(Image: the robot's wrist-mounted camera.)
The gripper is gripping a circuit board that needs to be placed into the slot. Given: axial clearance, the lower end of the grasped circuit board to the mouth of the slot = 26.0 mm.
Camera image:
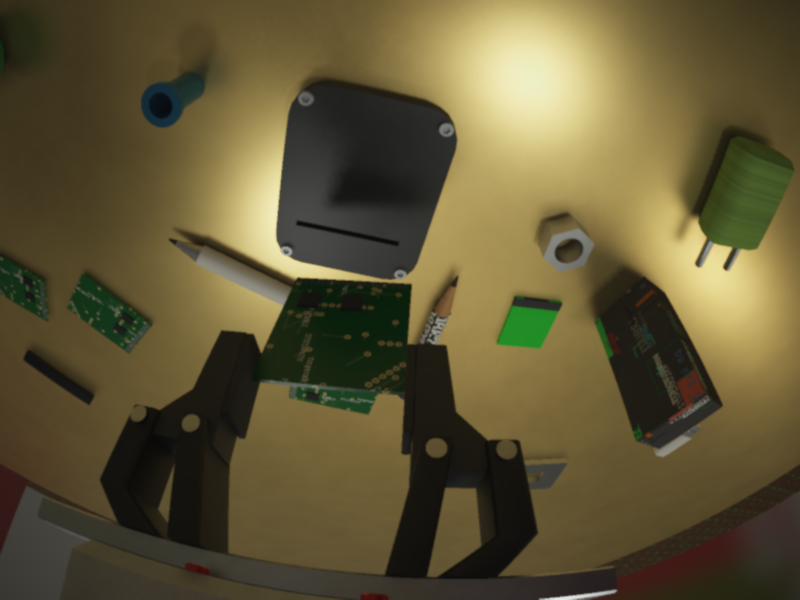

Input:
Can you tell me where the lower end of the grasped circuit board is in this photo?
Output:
[353, 281]

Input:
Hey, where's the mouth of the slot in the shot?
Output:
[347, 233]

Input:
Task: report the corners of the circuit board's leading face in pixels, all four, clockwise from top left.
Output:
[297, 276], [411, 283], [411, 287], [298, 280]

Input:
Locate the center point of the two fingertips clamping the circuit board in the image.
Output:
[331, 354]

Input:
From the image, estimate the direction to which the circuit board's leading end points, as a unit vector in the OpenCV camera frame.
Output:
[0.06, -0.57, 0.82]

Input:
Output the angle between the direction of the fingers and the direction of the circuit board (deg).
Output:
12

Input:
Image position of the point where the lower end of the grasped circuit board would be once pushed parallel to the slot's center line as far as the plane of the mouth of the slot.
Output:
[361, 239]

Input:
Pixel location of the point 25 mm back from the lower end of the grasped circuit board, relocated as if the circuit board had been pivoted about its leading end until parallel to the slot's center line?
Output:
[344, 334]

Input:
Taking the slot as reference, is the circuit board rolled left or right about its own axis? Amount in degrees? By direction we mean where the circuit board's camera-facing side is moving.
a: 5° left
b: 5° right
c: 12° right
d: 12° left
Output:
d

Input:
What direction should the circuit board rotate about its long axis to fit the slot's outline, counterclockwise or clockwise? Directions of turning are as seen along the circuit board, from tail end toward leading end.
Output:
Clockwise

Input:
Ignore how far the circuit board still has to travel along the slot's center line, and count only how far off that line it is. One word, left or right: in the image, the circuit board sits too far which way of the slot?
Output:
right

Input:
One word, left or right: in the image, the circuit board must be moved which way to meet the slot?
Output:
left

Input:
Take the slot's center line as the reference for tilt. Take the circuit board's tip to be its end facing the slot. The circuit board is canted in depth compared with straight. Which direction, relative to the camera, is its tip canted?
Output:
Away from the camera

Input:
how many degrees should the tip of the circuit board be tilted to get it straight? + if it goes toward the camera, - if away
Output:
+7°

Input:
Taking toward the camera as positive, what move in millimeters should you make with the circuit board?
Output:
2 mm

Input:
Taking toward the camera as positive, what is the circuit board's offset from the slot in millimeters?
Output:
-2 mm

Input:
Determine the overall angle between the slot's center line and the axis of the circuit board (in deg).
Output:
7
